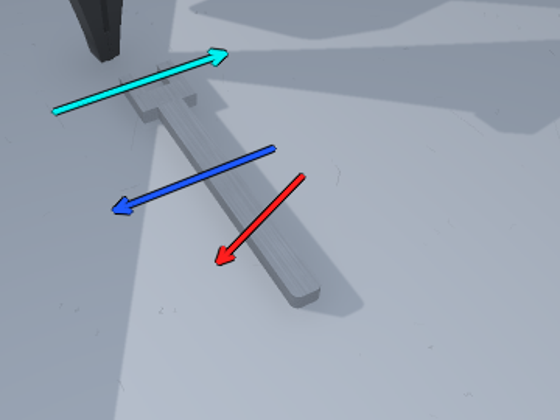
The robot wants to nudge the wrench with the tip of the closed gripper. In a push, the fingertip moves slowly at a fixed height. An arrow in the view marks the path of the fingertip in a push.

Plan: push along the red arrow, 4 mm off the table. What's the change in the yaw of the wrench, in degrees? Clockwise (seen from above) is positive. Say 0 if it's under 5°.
22
